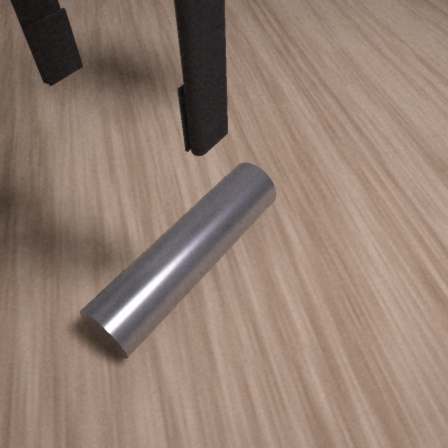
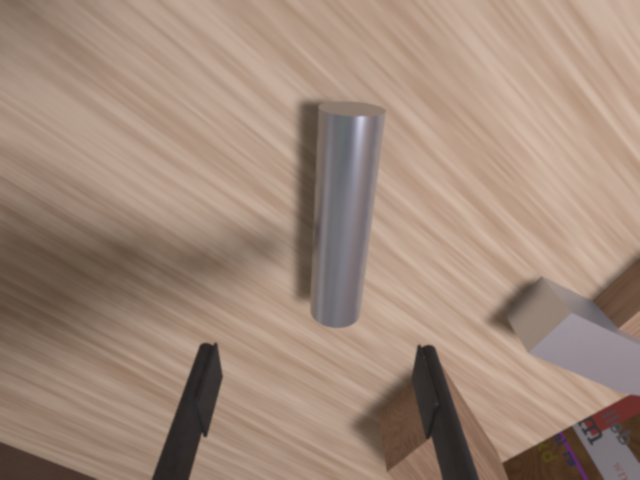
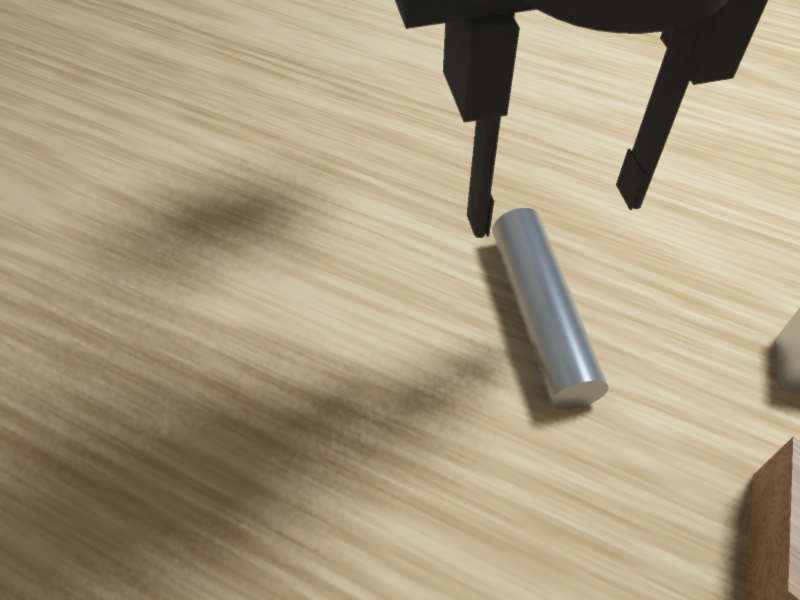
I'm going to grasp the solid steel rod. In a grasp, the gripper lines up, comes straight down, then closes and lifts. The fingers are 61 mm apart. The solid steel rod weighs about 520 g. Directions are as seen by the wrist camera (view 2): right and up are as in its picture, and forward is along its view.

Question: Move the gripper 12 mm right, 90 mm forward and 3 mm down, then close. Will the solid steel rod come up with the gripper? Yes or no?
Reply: No
